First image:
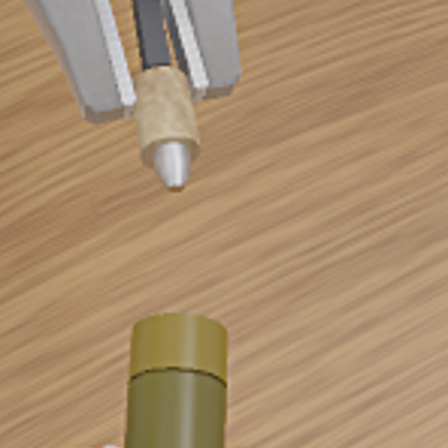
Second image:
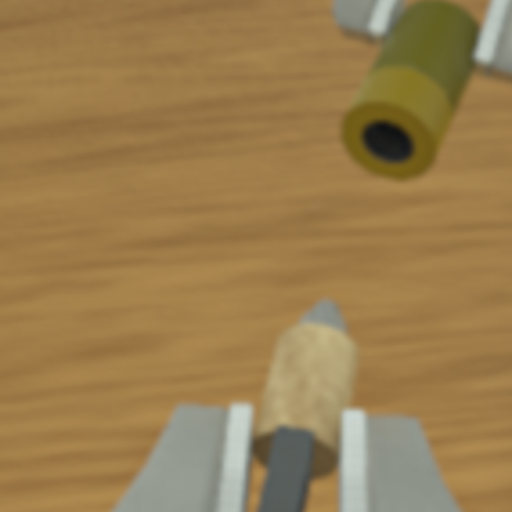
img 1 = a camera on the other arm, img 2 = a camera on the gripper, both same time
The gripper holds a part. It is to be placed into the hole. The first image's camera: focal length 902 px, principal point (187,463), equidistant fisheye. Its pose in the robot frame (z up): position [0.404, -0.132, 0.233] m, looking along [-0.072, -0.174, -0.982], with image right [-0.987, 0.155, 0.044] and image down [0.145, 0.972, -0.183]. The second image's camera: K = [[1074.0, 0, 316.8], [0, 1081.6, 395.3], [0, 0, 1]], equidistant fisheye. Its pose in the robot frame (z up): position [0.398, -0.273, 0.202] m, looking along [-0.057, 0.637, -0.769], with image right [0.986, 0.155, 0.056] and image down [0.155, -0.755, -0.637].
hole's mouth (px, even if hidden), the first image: (179,333)
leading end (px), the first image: (176,188)
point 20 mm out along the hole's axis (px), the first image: (185,201)
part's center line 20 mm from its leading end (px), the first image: (158,81)
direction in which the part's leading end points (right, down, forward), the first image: [0.14, 0.96, -0.25]
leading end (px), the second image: (328,307)
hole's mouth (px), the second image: (387,142)
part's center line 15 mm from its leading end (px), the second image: (302,420)
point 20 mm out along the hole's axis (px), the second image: (331,257)
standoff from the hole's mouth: 24 mm
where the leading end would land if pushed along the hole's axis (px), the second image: (396,164)
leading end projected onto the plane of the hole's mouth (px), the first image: (168,343)
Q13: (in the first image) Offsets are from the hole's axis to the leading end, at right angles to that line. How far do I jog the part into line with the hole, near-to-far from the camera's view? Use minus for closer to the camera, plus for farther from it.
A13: -3 mm
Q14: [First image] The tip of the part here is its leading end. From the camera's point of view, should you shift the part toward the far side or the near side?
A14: The near side
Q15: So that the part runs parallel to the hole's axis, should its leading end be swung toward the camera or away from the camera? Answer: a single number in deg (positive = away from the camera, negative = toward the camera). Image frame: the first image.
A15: -1
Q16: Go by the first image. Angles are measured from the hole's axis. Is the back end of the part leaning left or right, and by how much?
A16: Left, 10°
